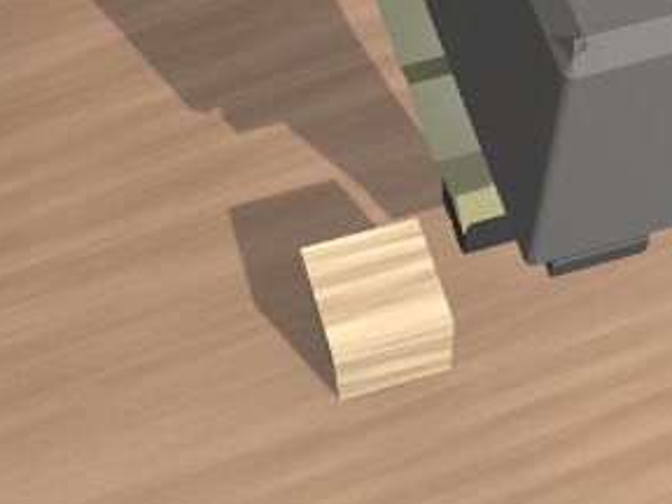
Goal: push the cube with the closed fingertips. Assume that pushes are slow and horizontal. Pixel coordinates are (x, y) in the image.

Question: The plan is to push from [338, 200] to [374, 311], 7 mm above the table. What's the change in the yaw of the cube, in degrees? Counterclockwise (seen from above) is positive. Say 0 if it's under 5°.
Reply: 0
